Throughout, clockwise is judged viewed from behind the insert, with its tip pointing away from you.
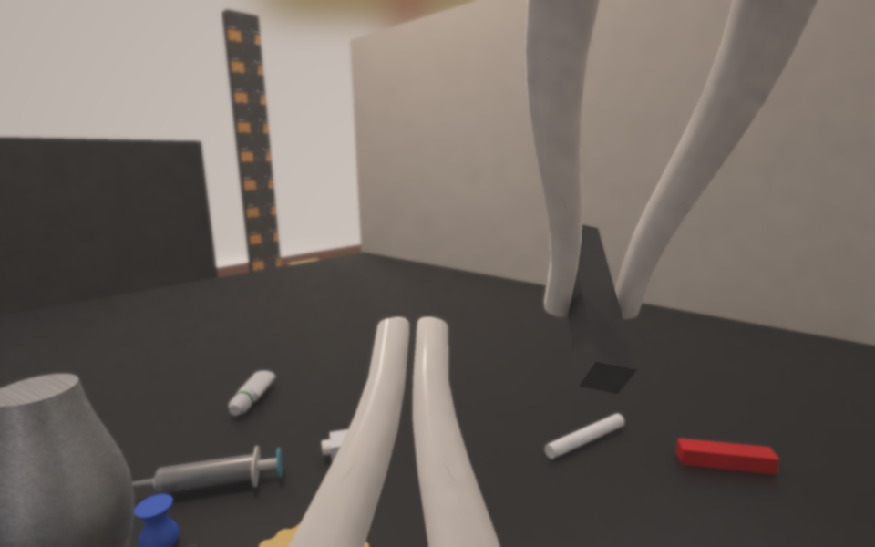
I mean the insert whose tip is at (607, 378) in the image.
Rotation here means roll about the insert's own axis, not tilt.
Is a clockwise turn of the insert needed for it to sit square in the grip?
Yes
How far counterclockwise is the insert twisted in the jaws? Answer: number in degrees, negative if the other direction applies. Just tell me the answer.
+13
